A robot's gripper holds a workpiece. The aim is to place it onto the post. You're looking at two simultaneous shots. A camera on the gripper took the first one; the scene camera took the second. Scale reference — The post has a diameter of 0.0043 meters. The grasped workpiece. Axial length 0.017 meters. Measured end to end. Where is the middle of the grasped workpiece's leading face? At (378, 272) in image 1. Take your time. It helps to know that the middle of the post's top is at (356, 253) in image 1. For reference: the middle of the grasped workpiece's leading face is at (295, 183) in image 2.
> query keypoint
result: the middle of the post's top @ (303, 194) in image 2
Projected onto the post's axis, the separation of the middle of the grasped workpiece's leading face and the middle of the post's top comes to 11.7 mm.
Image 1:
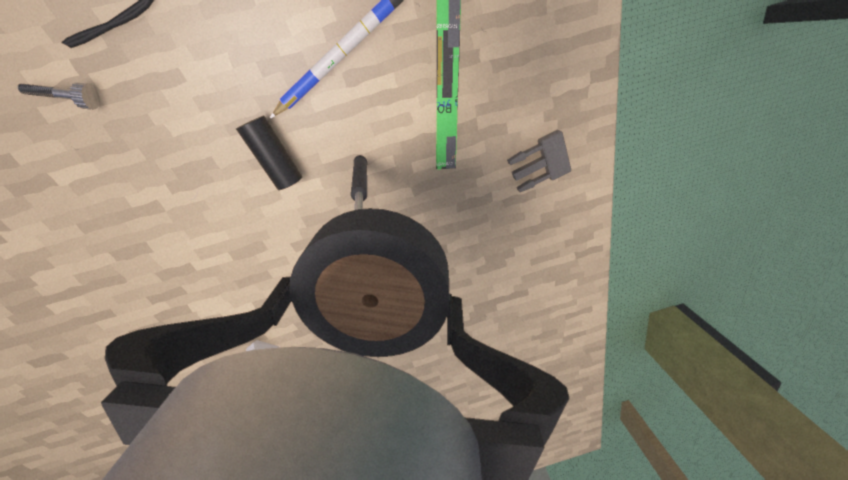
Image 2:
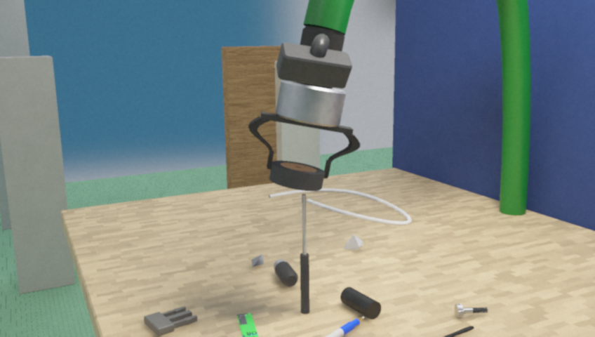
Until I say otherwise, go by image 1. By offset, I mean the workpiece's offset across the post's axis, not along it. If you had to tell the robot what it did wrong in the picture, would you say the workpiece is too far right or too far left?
I'd say it's too far right.
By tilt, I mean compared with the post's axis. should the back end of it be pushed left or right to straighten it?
right
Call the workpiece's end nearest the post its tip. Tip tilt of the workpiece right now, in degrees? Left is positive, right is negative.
-11.4°
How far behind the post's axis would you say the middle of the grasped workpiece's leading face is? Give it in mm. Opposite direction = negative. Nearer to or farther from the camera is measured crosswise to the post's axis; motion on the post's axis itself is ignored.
1
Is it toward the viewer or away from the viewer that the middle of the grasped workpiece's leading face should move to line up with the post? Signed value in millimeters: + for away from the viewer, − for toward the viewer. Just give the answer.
-1
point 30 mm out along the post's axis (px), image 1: (355, 300)
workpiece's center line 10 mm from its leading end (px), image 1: (373, 287)
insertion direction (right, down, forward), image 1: [-0.17, -0.49, 0.85]
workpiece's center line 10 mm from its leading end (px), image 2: (297, 174)
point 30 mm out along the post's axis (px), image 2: (303, 166)
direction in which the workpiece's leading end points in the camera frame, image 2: [-0.18, 0.97, 0.18]
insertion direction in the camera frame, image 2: [0.02, 0.98, 0.21]
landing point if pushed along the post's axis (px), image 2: (295, 194)
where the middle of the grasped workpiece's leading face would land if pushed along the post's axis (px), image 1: (377, 256)
